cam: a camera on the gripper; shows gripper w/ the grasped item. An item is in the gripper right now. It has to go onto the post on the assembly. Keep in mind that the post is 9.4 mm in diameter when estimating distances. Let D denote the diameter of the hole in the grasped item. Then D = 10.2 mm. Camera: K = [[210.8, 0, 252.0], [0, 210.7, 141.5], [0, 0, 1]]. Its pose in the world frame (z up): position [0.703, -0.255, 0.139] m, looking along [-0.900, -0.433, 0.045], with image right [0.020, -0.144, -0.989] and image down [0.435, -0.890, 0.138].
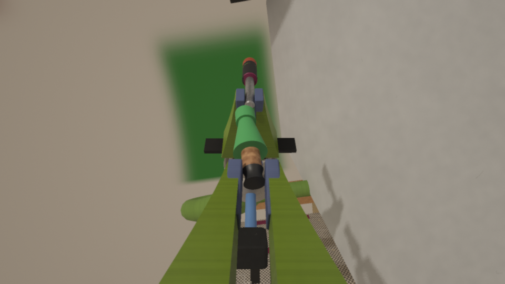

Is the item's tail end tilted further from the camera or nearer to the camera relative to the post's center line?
further
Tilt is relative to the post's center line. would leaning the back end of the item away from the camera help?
no
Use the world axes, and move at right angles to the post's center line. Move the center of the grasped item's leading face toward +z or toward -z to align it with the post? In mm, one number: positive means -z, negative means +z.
2.7
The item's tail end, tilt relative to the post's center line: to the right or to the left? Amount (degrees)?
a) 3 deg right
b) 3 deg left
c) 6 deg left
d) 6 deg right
d
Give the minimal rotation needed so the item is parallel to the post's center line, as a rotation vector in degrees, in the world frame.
[-2, -5, 5]
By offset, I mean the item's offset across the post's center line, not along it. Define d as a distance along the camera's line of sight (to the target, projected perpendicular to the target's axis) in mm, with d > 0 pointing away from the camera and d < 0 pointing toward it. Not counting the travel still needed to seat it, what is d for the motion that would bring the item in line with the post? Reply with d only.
7.9
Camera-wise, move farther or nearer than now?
Farther
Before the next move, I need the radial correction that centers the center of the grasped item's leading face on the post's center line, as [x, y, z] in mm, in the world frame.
[-2.0, -8.3, -2.7]
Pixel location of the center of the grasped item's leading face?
[244, 113]
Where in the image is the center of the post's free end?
[249, 105]
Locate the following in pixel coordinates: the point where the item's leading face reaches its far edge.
[244, 120]
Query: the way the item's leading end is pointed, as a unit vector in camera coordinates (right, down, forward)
[-0.11, -0.70, 0.70]
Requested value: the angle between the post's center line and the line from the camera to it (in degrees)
31 deg
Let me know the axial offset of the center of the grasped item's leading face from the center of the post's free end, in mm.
24.8 mm
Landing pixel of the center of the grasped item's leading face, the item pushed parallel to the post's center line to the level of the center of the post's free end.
[245, 97]
